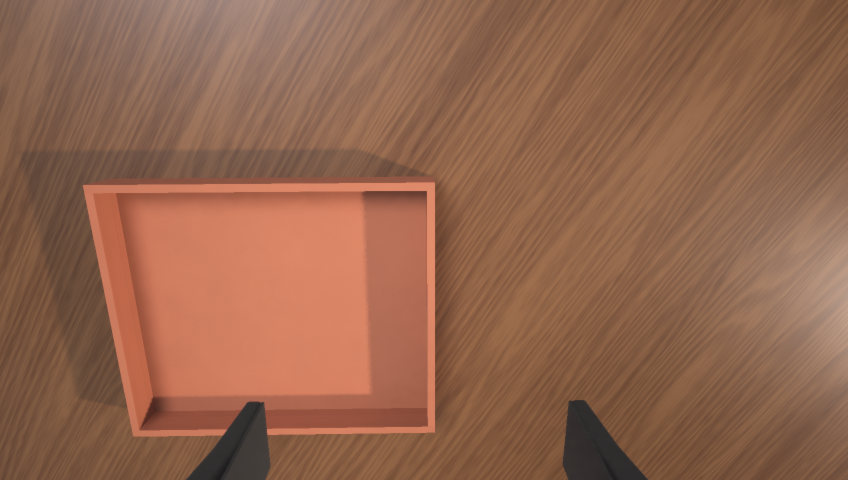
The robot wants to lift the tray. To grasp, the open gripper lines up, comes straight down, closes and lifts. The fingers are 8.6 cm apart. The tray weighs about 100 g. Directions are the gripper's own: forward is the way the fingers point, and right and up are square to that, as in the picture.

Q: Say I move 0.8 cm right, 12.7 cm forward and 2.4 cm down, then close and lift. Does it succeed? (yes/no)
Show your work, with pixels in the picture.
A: Open fingertips: [354, 320] and [508, 320]
Their height above the table: 0.6 cm
Way in: clear.
The fingers overlap it by 1.4 cm from their tips.
Width at the pads: 0.3 cm
Once gripped, the pads press on it head-on.
Weight: about 100 g
Center of mass: [281, 307], 8.3 cm horizontally from the middle of where it's gripped
The pads can hold that.
Answer: yes
